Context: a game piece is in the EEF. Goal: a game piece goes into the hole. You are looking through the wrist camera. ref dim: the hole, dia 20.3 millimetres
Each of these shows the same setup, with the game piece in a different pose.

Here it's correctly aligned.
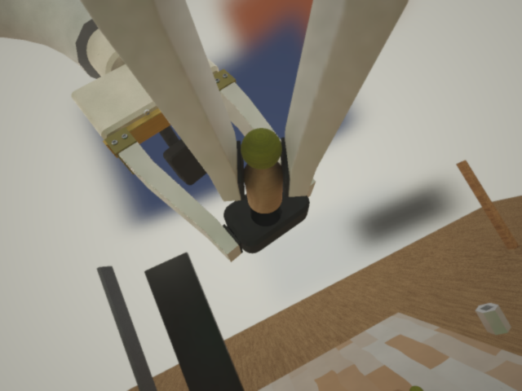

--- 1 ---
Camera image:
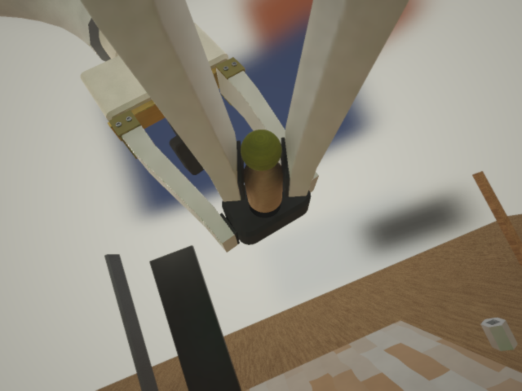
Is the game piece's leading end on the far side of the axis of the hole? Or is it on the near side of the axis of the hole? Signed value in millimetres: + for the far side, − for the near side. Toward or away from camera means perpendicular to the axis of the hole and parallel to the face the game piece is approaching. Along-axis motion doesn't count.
-2.1
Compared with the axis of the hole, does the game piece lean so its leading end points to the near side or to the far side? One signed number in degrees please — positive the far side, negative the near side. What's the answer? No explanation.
+2
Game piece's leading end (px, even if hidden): (264, 197)

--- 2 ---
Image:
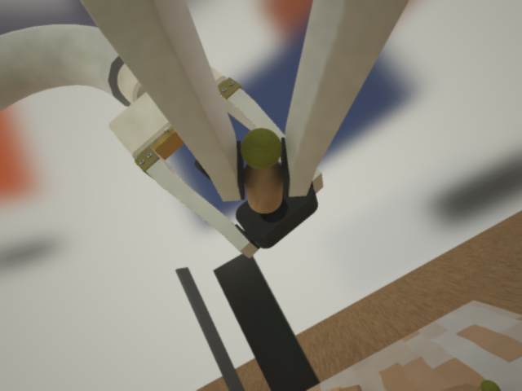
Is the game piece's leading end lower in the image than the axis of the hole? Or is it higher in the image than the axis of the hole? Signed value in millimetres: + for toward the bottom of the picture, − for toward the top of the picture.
+4.9
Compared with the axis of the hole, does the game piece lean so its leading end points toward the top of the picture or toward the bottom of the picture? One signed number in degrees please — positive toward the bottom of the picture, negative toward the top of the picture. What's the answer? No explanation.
+1
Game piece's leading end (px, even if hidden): (264, 198)

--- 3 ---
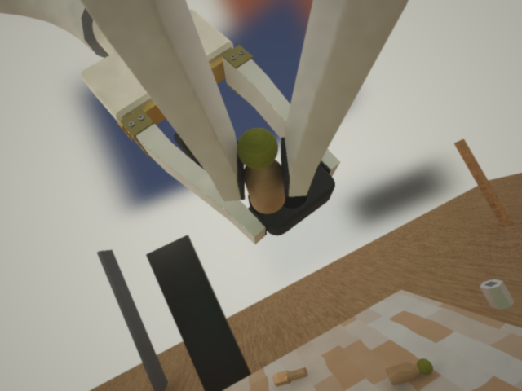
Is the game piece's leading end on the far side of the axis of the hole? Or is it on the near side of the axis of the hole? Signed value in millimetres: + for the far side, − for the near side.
-9.6
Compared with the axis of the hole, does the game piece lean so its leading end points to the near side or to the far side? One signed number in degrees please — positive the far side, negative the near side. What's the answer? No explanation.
-4
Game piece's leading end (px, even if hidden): (268, 198)

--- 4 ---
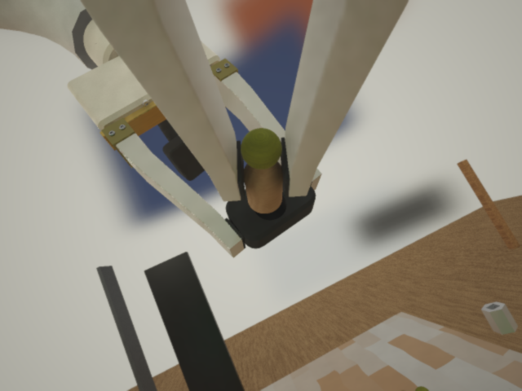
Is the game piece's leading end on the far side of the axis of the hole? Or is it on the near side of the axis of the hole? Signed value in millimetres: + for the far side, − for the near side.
-0.2
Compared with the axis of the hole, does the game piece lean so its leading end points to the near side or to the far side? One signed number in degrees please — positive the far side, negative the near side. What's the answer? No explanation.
0
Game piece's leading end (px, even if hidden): (264, 198)

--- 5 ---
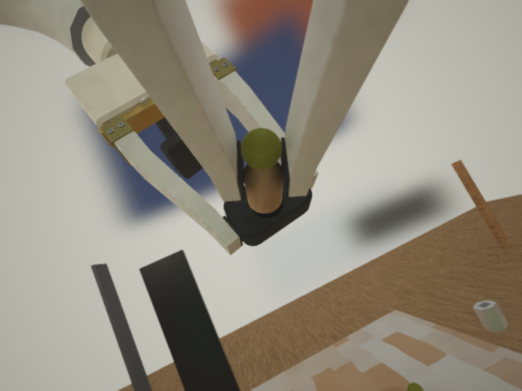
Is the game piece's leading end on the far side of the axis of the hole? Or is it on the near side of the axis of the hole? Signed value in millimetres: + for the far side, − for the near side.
-2.3
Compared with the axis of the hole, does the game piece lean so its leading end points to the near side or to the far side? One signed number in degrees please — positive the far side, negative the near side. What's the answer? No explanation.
0
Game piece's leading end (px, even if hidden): (264, 198)

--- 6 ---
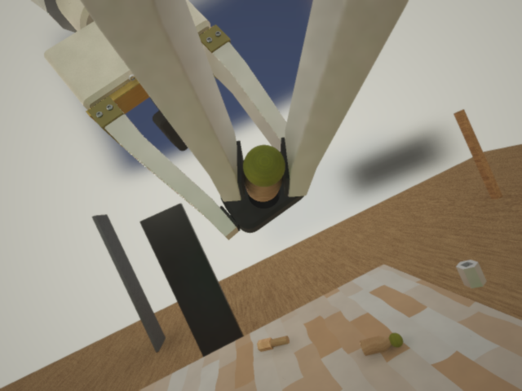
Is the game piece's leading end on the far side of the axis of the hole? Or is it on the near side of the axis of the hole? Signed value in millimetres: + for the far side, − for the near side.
+1.6
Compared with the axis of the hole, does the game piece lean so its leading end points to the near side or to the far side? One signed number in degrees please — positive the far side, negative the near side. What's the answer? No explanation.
+10
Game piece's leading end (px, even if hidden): (262, 184)

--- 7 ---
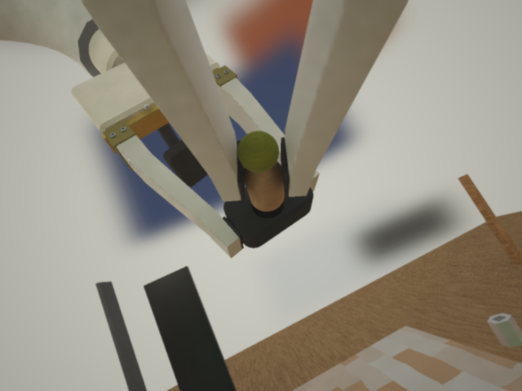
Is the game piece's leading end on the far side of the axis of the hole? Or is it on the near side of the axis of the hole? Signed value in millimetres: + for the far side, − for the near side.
-0.1
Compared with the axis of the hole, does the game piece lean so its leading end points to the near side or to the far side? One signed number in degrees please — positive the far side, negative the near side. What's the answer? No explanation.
+7
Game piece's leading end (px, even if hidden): (267, 195)
